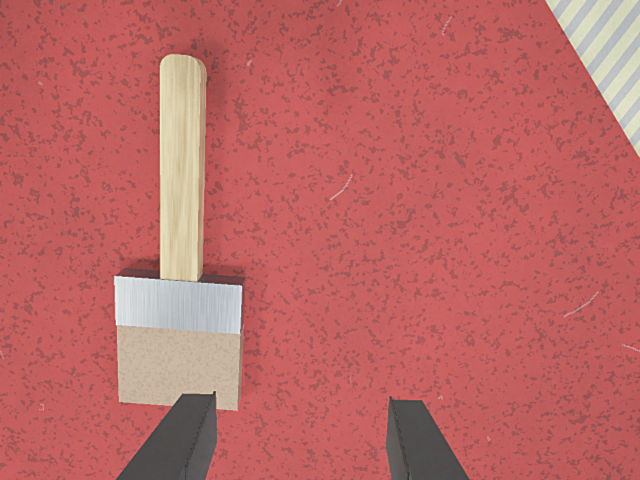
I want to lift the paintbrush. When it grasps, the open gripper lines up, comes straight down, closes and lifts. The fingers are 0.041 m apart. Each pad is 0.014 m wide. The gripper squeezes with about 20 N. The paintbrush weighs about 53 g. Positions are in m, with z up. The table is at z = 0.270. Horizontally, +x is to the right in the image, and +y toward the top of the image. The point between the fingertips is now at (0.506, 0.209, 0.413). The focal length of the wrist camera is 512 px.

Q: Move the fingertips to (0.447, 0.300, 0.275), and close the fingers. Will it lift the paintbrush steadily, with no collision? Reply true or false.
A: true

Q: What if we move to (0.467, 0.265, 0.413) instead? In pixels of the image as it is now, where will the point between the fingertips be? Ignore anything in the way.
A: (114, 188)

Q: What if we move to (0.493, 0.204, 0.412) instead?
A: (245, 434)

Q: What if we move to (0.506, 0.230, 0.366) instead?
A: (307, 273)

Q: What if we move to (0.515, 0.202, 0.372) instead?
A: (335, 362)

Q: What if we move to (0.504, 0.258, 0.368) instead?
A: (300, 186)

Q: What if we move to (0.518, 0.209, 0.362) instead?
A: (343, 328)

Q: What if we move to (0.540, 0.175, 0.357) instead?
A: (402, 410)
